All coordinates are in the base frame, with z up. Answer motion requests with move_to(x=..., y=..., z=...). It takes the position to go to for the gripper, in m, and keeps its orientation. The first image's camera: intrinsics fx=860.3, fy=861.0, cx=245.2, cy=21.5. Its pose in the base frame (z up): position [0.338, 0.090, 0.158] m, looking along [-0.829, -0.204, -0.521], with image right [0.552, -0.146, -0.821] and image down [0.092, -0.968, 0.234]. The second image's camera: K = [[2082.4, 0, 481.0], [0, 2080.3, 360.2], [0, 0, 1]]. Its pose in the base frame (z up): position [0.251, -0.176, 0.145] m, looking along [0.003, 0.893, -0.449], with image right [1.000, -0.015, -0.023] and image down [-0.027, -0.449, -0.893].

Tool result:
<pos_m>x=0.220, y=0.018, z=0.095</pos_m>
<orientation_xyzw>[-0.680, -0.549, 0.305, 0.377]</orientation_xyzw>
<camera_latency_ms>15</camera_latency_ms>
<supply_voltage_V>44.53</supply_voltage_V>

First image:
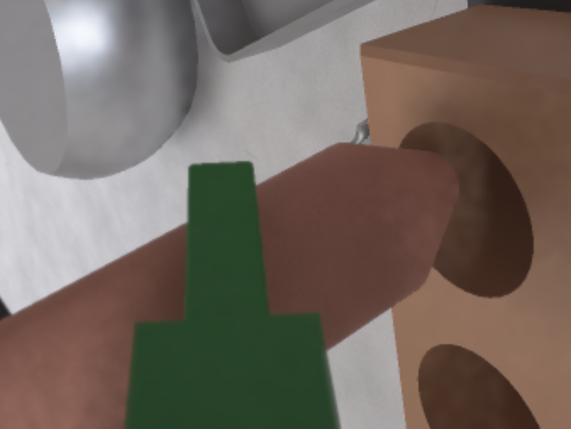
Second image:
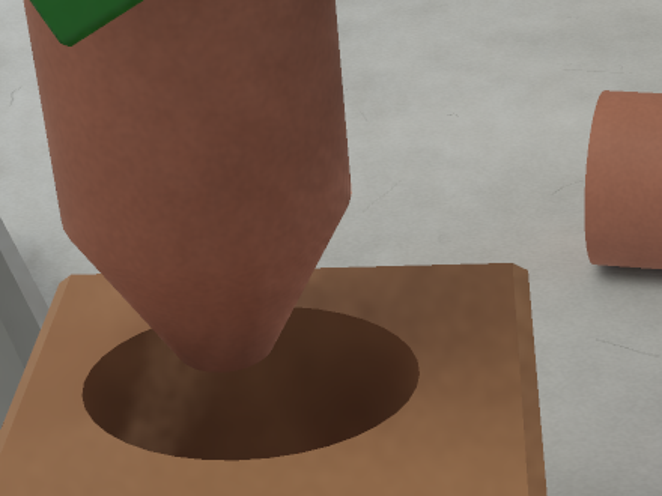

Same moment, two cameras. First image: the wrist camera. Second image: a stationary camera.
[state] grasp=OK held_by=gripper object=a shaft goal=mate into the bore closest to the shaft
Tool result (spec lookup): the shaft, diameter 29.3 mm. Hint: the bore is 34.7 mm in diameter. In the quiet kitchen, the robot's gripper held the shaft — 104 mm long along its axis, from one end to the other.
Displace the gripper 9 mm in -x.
move_to(x=0.211, y=0.018, z=0.095)
